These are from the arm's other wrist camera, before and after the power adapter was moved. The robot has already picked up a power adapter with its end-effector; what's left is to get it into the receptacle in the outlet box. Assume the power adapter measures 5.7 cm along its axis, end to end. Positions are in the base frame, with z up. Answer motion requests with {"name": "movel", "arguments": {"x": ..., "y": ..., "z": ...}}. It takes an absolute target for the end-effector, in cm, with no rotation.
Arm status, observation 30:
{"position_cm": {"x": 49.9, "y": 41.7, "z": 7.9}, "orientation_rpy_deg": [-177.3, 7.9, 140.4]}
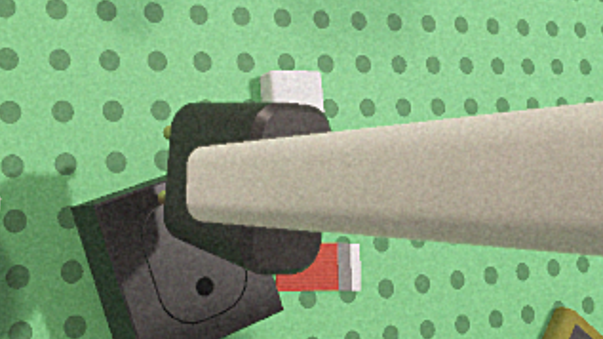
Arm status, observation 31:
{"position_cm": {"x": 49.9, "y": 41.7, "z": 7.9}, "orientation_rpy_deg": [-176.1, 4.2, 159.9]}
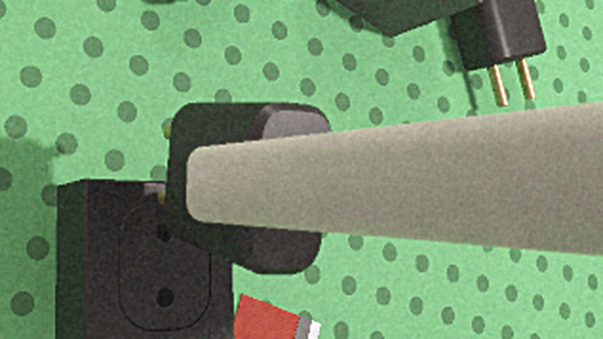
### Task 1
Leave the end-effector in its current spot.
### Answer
{"name": "movel", "arguments": {"x": 49.9, "y": 41.7, "z": 7.9}}

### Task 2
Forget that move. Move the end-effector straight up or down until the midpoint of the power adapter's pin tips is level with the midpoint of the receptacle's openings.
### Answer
{"name": "movel", "arguments": {"x": 49.9, "y": 41.7, "z": 7.5}}
